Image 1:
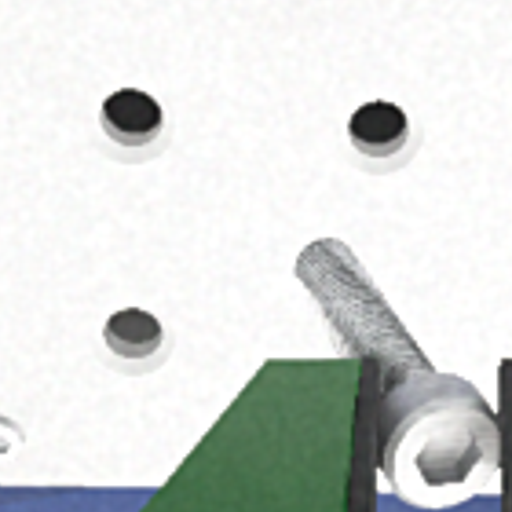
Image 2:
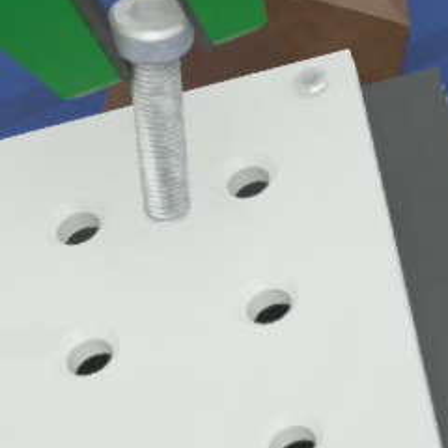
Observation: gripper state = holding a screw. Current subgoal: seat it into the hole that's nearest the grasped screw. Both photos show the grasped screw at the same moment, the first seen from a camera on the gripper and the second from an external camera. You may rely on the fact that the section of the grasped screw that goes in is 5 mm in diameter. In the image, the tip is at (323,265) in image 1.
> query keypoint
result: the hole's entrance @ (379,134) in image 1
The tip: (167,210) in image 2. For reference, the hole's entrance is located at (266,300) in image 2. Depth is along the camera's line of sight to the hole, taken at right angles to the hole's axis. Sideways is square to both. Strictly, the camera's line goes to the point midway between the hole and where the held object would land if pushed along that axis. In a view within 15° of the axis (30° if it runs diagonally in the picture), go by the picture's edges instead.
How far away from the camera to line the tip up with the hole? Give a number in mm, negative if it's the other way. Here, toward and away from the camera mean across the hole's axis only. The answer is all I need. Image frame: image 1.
-1

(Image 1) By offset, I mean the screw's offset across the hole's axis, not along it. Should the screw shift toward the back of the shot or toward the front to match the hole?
Toward the front

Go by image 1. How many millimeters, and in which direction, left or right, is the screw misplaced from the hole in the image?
5 mm, left

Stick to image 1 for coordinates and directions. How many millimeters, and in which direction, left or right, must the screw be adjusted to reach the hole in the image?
5 mm, right

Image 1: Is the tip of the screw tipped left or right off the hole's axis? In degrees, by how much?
Left, 15°

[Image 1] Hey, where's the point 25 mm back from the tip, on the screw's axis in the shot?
(434,436)

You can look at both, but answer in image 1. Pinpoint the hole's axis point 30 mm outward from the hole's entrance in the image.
(400,301)

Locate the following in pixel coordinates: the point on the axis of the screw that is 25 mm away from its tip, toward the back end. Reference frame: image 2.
(151,30)

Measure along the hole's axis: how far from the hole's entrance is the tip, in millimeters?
21 mm

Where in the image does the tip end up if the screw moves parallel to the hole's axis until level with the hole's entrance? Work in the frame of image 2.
(225,325)

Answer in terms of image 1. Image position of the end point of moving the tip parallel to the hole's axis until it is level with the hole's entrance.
(319,154)
